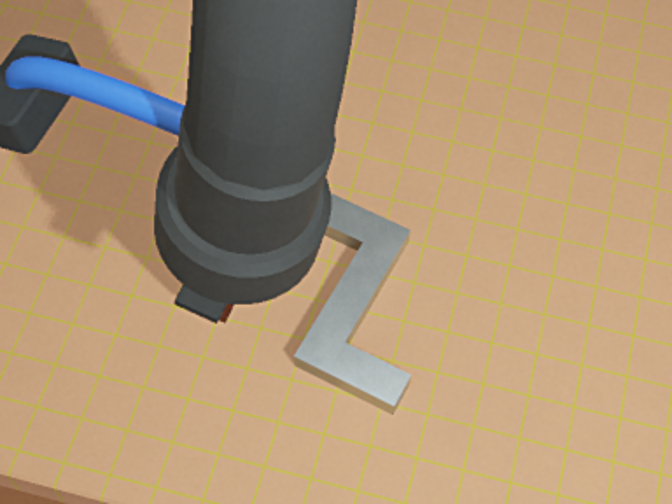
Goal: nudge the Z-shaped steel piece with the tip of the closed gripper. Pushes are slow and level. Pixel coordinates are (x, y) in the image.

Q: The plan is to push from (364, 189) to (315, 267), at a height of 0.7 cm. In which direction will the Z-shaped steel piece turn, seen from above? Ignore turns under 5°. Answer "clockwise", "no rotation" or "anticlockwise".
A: anticlockwise
